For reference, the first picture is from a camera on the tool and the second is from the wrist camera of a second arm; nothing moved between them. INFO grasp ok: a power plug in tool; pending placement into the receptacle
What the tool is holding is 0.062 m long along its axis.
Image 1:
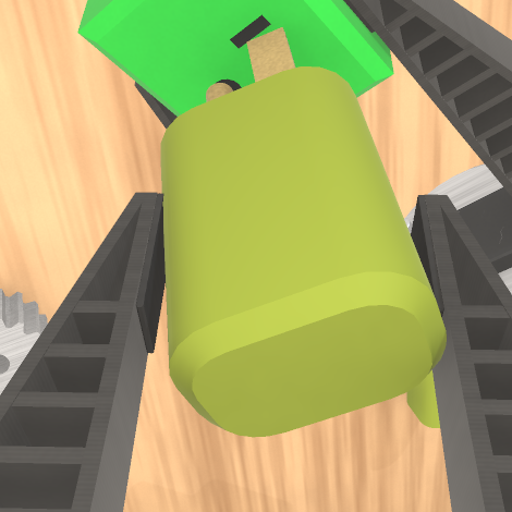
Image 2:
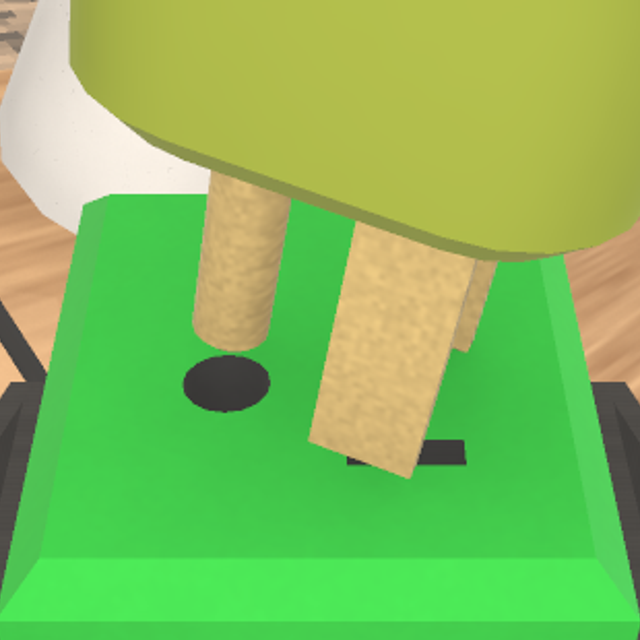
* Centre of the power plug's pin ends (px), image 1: (251, 80)
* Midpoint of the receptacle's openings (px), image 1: (252, 74)
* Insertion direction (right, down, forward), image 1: [0.01, -0.77, 0.64]
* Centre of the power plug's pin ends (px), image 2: (316, 363)
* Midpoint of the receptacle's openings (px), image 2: (320, 383)
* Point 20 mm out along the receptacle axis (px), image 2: (320, 93)
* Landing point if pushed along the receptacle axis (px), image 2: (316, 383)
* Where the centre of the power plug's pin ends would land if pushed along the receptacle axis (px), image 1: (251, 74)
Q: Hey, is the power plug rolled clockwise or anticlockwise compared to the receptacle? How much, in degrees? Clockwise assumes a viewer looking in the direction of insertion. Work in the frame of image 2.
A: Clockwise, 19.9°
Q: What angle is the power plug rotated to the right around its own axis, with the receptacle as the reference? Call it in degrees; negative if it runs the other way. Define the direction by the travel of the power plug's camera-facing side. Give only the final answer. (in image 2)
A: -19.9
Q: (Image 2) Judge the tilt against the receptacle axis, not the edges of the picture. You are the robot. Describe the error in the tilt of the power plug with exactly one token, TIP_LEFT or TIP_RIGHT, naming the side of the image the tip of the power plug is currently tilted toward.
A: TIP_LEFT
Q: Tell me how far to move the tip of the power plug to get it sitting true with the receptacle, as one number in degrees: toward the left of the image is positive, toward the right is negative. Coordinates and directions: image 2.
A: -9.2°
